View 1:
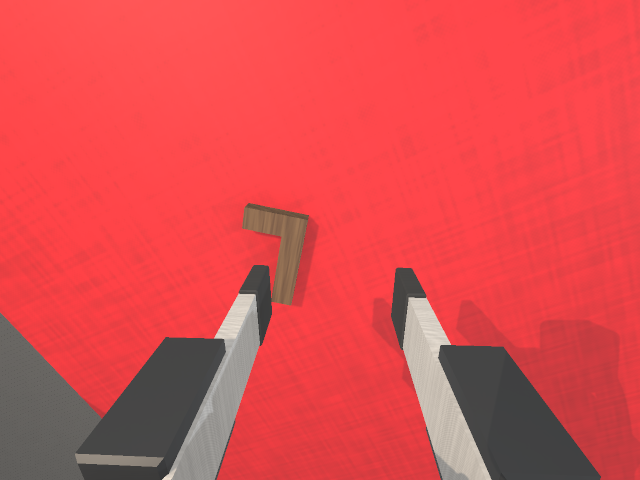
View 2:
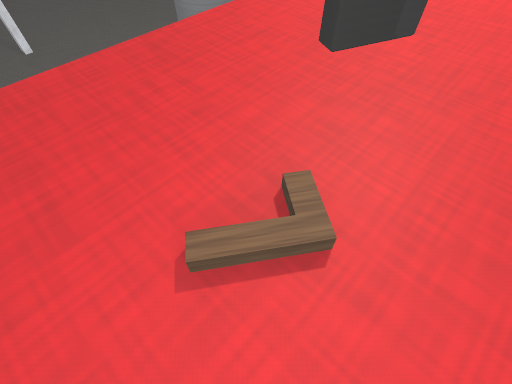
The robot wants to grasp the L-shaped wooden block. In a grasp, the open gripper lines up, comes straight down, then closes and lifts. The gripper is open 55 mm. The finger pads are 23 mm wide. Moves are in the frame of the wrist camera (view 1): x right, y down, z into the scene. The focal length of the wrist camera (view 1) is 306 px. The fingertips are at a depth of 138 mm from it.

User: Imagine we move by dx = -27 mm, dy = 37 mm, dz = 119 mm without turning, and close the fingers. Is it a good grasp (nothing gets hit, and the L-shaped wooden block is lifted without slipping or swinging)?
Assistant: No

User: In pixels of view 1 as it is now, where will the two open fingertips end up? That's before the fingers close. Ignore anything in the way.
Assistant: (261, 311) and (326, 312)

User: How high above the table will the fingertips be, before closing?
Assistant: 6 mm
